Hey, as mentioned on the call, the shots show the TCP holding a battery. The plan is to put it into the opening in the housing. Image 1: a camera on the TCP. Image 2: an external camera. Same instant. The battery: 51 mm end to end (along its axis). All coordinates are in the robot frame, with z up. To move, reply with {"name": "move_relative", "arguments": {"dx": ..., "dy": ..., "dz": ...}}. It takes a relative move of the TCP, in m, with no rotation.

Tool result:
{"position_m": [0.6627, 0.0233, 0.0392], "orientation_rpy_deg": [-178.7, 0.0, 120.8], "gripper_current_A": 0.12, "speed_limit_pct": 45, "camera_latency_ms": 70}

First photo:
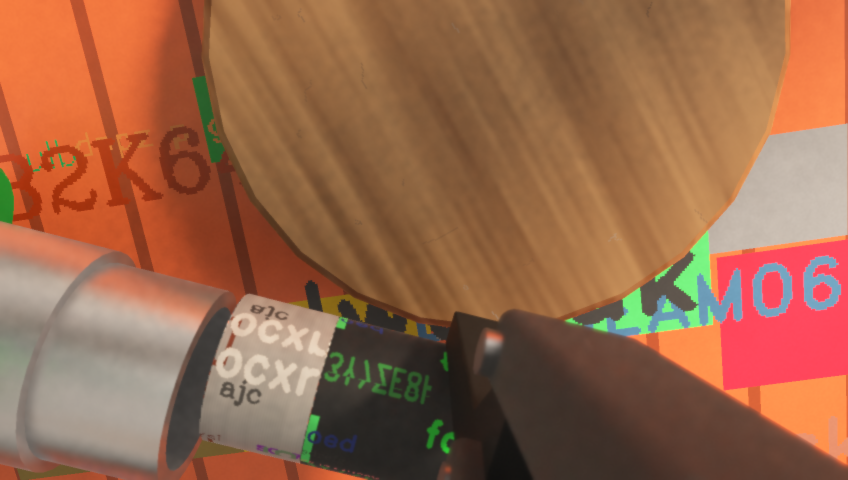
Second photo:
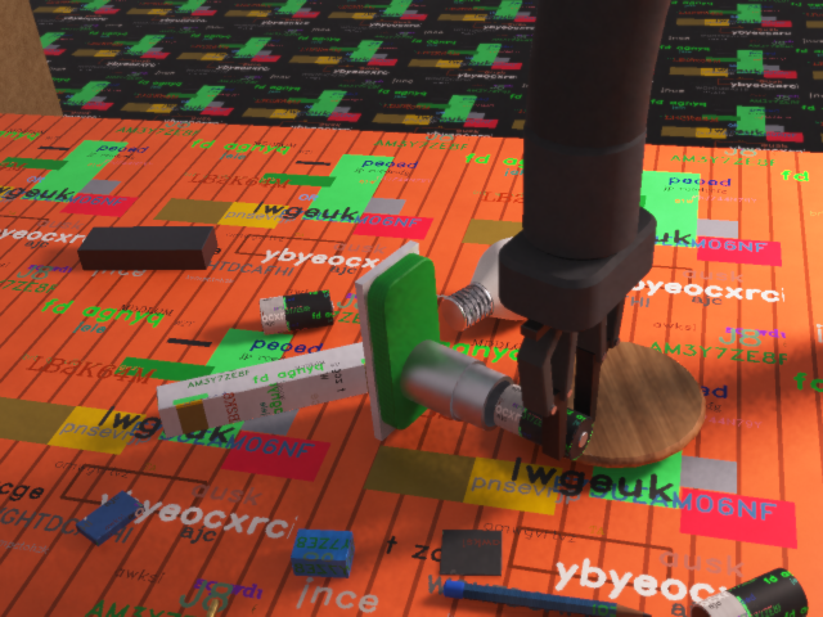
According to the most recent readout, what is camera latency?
70 ms
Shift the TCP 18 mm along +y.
{"name": "move_relative", "arguments": {"dx": 0.0000, "dy": 0.0180, "dz": 0.0000}}
